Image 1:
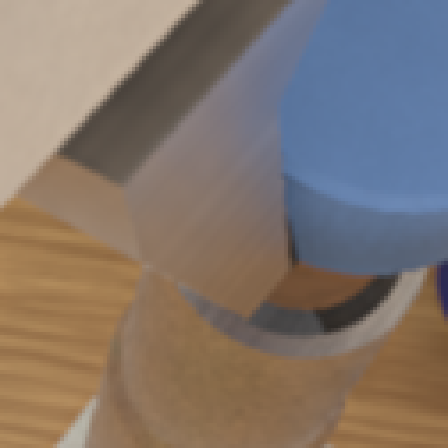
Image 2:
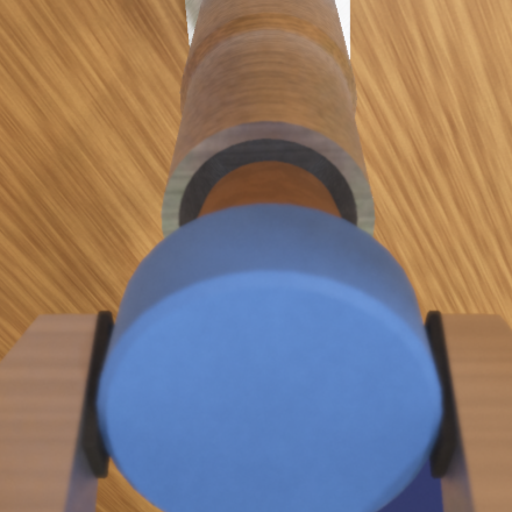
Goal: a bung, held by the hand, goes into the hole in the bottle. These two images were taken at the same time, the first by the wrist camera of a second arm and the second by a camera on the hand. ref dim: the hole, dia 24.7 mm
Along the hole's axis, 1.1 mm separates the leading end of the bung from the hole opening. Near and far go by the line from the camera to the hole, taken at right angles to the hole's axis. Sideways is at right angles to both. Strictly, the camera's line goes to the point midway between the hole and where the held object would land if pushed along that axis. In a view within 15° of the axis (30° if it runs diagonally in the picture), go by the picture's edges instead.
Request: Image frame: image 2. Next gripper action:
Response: It's lined up and straight, so slide it straight in.
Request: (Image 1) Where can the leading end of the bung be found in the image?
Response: (299, 227)
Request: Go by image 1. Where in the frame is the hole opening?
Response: (296, 228)
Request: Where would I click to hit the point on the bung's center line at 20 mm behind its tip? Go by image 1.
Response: (338, 145)
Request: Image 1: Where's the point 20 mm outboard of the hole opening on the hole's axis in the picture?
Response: (334, 147)
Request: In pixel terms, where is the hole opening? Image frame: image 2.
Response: (268, 223)
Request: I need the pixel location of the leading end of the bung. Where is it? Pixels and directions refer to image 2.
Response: (269, 225)
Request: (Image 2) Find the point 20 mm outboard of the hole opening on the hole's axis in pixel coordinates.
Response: (267, 299)
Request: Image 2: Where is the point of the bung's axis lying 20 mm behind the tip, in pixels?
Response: (269, 302)
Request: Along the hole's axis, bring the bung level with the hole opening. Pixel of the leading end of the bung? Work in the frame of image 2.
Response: (269, 221)
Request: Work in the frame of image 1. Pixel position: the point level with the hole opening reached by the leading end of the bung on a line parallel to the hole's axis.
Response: (297, 231)
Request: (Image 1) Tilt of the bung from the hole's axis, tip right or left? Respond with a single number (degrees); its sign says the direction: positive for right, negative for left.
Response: 0
